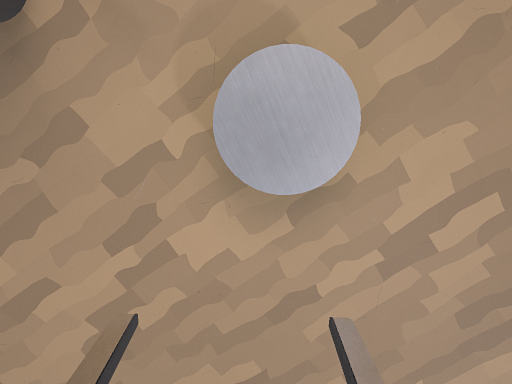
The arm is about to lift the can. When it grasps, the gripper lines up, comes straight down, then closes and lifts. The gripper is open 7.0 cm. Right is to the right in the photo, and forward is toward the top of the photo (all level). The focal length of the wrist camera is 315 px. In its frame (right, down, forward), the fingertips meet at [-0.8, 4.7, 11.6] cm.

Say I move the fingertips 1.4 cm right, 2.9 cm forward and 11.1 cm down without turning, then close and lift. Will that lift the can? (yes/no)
no

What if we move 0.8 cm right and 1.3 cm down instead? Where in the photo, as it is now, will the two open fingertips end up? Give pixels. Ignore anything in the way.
[169, 295] and [340, 298]

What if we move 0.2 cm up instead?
[136, 321] and [330, 324]

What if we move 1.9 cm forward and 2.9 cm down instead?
[157, 235] and [316, 238]
